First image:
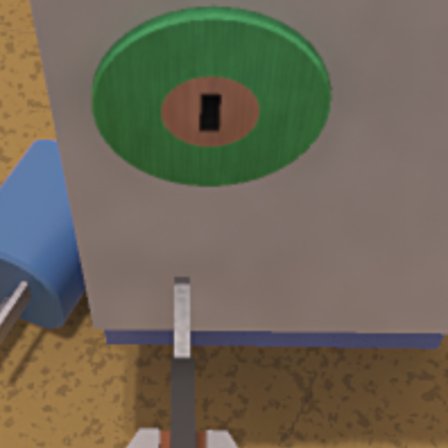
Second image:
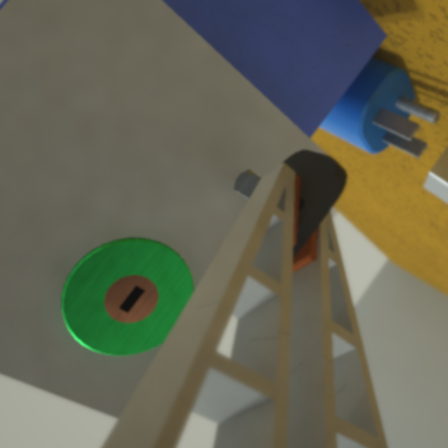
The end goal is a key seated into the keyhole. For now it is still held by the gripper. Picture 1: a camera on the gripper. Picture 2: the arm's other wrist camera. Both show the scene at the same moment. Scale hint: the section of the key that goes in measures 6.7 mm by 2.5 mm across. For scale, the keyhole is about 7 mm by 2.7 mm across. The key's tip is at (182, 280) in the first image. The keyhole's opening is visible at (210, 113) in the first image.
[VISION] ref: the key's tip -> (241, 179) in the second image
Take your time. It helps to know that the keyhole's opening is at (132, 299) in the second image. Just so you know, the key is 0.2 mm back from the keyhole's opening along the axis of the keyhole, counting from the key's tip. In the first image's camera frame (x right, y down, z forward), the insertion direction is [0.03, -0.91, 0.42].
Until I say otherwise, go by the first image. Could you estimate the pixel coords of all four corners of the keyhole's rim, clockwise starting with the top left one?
(200, 93), (221, 93), (219, 131), (199, 131)

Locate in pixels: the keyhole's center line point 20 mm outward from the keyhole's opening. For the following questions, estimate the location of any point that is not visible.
(209, 239)

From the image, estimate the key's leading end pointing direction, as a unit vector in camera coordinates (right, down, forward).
[0.01, -0.91, 0.42]

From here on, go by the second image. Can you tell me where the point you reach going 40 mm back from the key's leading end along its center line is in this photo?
(307, 213)

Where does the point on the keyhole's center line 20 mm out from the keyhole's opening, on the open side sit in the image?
(146, 334)

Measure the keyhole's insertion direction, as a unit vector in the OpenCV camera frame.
[-0.48, -0.24, 0.84]

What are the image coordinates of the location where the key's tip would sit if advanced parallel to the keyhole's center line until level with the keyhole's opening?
(241, 179)

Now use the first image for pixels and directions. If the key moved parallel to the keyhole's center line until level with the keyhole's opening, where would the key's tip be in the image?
(182, 279)

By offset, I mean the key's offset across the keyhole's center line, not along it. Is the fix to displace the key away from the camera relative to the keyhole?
No

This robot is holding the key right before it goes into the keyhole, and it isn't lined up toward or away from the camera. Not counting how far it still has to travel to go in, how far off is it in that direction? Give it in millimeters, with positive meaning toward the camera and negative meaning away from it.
-40.5 mm
